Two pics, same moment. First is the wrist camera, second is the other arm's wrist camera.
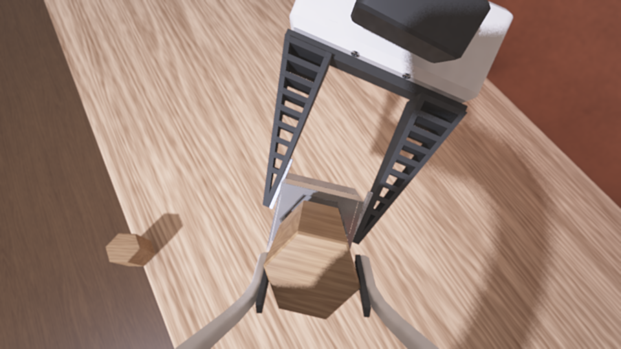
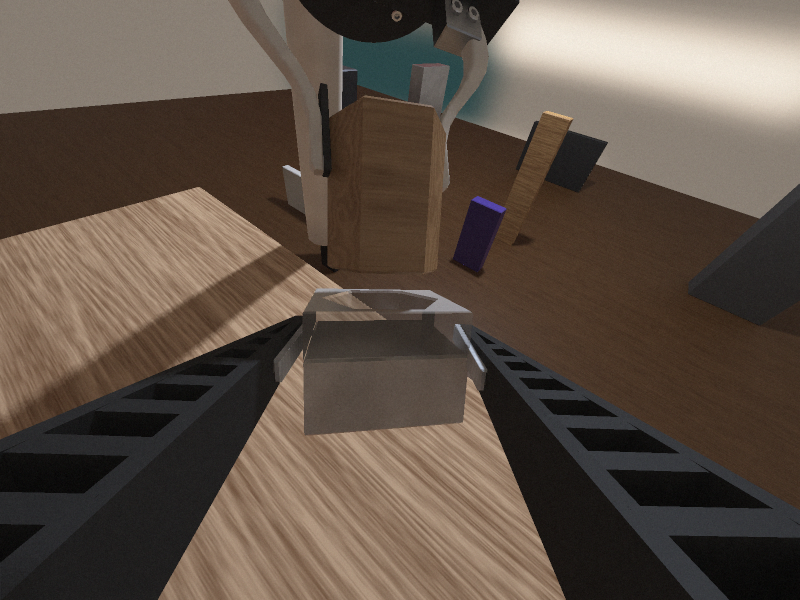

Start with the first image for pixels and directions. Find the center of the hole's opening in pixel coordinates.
(313, 226)
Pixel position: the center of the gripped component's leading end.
(313, 231)
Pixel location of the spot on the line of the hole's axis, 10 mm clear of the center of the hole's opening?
(313, 232)
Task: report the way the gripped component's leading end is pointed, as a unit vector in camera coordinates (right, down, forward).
[0.03, -0.17, 0.99]
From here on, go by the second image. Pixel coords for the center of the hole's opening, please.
(382, 298)
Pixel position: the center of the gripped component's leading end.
(384, 269)
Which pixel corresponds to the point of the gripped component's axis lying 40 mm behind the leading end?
(388, 153)
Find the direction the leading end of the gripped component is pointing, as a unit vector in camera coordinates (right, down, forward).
[-0.05, 0.98, 0.18]
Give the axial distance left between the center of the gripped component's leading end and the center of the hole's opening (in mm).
10.9 mm
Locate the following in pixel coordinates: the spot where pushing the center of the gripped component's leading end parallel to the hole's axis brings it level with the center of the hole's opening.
(383, 298)
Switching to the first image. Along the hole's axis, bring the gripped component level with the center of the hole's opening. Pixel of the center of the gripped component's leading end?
(313, 225)
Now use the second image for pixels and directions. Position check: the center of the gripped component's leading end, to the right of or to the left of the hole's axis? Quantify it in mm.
Right, 0.3 mm
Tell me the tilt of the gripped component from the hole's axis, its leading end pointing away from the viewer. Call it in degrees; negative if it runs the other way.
0
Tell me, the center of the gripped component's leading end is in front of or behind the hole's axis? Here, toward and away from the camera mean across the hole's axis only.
In front
